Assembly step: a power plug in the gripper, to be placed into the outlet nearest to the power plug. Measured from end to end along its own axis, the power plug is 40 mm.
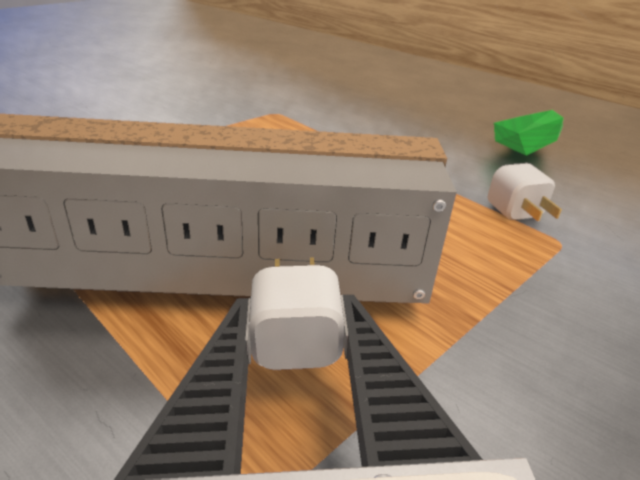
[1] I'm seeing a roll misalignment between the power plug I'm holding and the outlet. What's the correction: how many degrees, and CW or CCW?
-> 3° CW
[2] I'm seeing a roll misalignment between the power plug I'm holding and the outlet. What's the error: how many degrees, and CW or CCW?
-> 3° CCW
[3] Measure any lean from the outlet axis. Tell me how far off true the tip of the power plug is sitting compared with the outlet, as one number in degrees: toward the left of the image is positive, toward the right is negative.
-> 3°
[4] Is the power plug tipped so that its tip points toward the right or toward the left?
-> Its tip points toward the left.
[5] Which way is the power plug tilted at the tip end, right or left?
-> Left
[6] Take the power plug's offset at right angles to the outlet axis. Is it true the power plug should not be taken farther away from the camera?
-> Yes
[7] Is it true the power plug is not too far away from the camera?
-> No
